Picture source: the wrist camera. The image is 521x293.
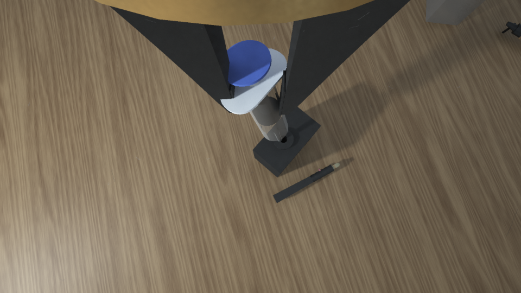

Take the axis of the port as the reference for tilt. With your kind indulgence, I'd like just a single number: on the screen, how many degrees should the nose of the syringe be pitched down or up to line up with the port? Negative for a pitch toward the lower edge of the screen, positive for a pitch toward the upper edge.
+8°

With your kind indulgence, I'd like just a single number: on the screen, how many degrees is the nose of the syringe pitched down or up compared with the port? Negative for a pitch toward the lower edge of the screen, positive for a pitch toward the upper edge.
-8°

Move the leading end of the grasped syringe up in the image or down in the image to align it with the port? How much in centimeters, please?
0.1 cm up

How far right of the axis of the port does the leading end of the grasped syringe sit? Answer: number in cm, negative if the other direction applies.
-0.3

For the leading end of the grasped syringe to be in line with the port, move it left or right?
Right

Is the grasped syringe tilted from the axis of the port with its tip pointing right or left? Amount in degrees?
12° right

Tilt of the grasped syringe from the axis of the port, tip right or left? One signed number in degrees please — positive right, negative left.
12

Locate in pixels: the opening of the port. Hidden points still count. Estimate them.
[283, 139]

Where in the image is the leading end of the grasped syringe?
[279, 139]

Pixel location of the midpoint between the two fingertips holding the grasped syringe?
[259, 105]

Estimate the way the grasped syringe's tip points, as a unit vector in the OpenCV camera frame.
[0.22, 0.32, 0.92]

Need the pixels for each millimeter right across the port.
1.2

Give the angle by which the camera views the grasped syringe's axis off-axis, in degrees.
22

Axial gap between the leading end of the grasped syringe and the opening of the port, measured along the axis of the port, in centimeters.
Can't tell exactly when looking along the axis: about 0 to 2 cm. A look from the side would settle it.

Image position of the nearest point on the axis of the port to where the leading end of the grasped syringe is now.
[283, 138]

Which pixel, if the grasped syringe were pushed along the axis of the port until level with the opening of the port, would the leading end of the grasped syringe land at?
[279, 139]

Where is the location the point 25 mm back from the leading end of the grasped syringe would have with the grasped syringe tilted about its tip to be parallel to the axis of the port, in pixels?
[281, 132]
